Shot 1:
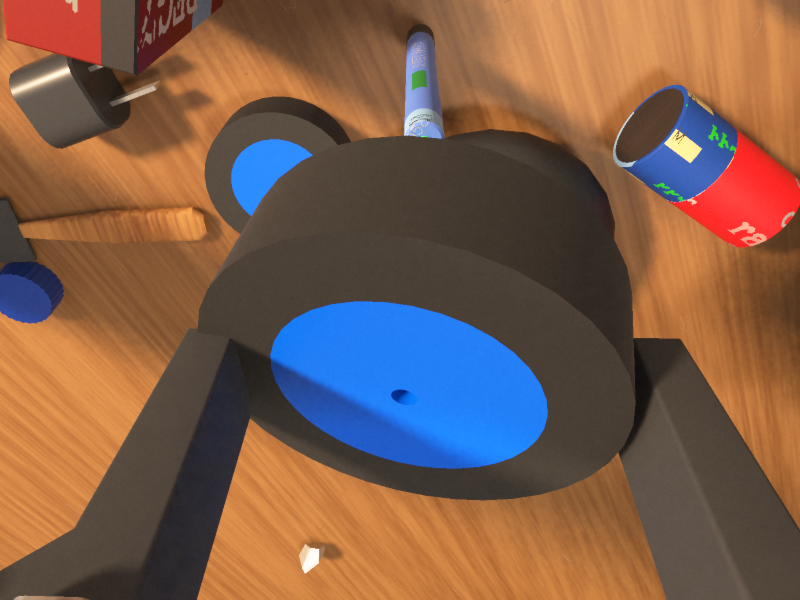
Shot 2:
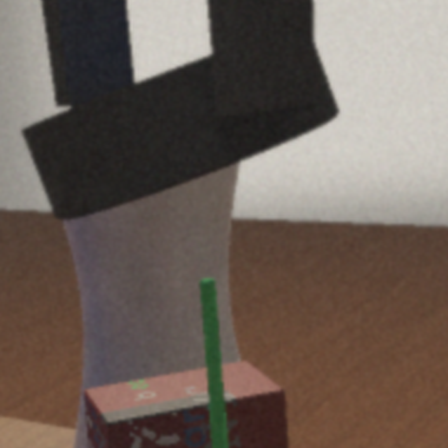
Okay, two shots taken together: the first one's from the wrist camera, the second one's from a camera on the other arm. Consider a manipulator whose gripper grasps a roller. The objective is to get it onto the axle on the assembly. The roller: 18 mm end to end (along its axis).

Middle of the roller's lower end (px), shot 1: [430, 298]
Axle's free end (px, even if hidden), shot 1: [427, 225]
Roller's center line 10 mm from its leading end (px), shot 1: [416, 349]
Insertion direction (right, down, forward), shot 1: [0.02, -0.59, 0.80]
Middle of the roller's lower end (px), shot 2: [198, 167]
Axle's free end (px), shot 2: [207, 279]
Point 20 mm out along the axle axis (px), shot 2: [199, 176]
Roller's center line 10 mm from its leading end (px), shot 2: [179, 117]
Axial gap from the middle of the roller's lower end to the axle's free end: 21.9 mm
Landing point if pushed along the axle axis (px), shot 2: [206, 279]
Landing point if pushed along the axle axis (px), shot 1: [427, 225]
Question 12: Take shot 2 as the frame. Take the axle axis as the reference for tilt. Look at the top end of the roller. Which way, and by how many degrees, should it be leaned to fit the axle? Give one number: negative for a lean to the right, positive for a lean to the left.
-16°
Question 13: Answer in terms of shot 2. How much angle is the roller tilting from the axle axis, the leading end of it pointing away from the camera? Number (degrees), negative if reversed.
-4
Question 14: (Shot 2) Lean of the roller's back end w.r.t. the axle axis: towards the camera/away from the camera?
Away
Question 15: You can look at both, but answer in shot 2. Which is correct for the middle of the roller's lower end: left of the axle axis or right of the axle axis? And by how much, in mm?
0.1 mm left
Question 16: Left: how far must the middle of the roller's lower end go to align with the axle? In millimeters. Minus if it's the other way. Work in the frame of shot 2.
-0.1
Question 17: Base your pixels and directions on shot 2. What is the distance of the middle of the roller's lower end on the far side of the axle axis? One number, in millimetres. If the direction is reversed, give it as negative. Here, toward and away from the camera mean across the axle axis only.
-0.1
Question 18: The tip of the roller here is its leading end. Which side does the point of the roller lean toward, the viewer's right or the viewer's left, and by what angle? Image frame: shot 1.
The viewer's right, 13°
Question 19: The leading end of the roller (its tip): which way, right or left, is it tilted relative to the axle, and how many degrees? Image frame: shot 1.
Right, 13°
